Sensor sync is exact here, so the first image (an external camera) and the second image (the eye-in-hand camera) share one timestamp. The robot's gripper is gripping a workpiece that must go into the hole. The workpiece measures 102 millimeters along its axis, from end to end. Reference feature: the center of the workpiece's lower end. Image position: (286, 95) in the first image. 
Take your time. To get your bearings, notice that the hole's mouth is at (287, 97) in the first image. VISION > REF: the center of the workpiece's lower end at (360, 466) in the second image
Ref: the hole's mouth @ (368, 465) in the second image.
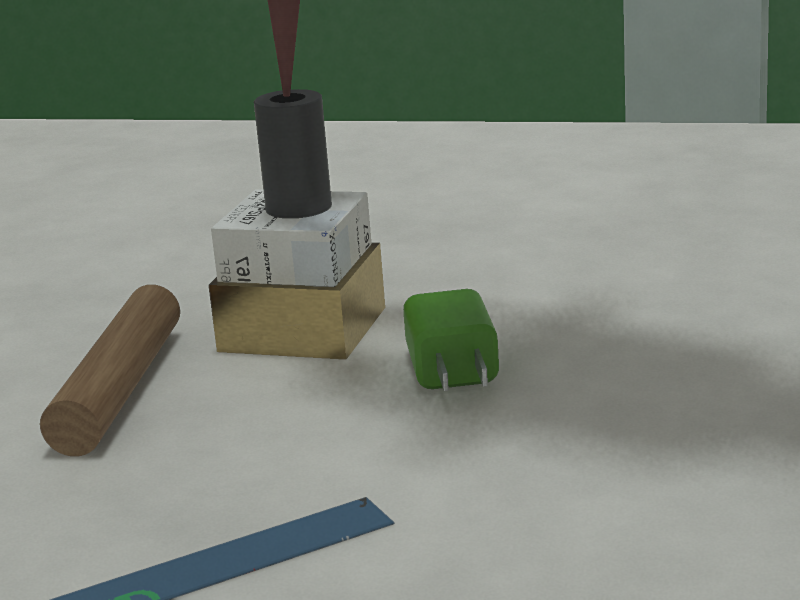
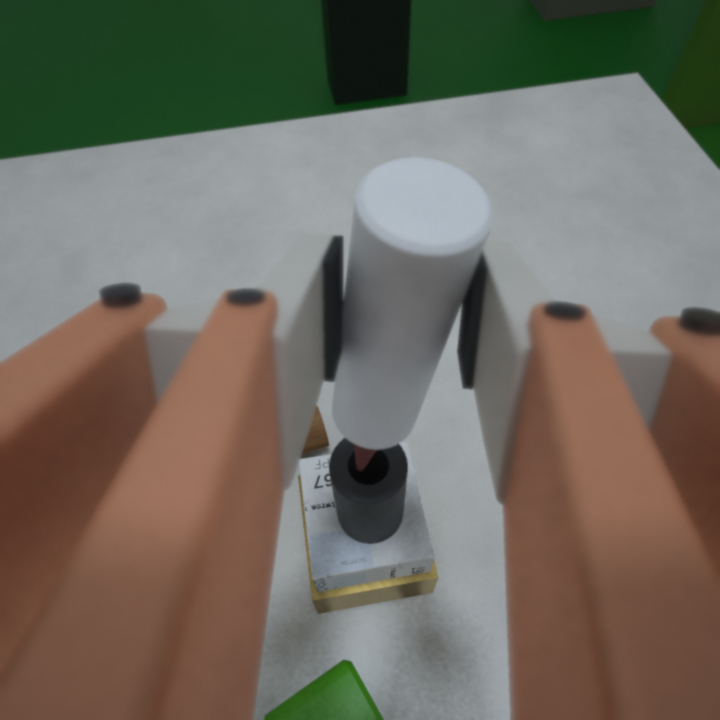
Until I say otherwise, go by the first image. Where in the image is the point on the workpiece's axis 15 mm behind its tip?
(285, 52)

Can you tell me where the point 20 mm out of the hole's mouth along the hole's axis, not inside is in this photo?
(281, 41)

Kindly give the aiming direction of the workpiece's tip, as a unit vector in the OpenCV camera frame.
[0.01, 0.96, 0.28]

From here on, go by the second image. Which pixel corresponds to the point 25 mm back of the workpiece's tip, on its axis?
(369, 429)

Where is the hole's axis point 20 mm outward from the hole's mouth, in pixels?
(367, 435)

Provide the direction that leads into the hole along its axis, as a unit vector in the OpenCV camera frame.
[0.03, 0.56, 0.83]

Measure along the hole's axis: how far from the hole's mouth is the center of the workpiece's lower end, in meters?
0.0014 m

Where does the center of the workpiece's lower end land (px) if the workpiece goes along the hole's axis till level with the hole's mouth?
(360, 468)

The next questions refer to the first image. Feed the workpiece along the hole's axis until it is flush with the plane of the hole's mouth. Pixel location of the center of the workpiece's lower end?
(287, 99)

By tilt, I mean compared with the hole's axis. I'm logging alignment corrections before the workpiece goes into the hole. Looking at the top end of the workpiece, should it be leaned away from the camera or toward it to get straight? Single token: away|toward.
toward

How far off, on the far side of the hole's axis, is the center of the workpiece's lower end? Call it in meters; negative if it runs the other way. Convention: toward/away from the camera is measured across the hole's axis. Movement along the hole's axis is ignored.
-0.0026

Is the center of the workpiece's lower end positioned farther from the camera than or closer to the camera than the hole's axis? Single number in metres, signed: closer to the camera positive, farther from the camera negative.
0.0026

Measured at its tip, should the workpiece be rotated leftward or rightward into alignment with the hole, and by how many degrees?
Rightward, 4°

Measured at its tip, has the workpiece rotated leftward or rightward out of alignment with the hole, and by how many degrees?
Leftward, 4°
